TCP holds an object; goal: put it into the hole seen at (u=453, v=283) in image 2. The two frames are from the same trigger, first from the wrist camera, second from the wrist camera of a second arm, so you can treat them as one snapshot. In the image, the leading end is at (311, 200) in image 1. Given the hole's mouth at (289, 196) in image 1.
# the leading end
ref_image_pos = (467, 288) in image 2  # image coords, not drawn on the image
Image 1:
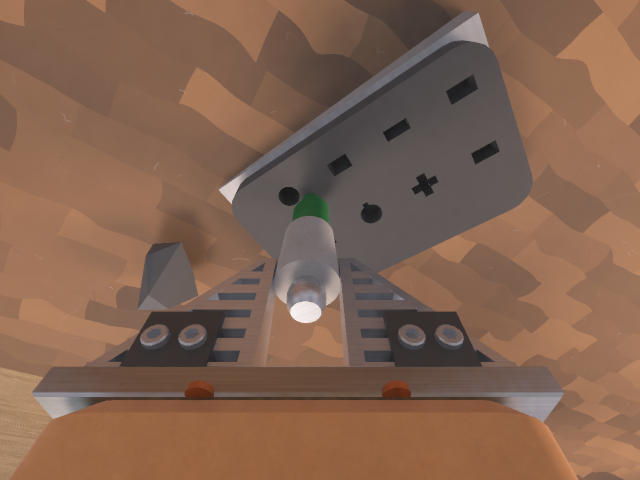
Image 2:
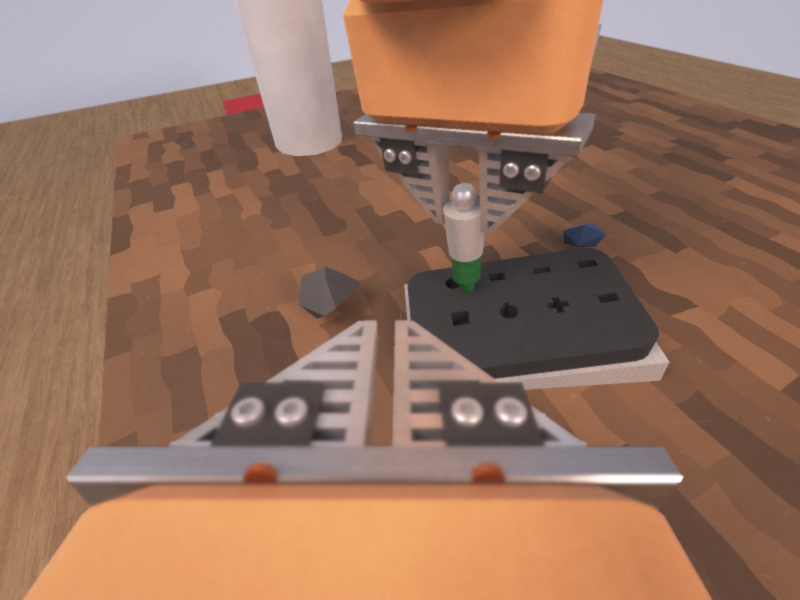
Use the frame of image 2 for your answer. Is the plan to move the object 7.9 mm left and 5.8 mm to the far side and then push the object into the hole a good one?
Yes. It's already straight, so go ahead.
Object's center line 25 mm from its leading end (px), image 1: (309, 232)
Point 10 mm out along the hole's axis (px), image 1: (287, 207)
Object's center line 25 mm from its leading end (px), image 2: (466, 255)
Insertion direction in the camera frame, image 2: [0.15, 0.68, 0.72]
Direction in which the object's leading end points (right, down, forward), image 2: [0.15, 0.68, 0.72]
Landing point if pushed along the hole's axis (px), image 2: (467, 289)
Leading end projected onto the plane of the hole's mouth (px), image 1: (311, 200)
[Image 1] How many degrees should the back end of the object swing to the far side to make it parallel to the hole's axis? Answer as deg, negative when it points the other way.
0
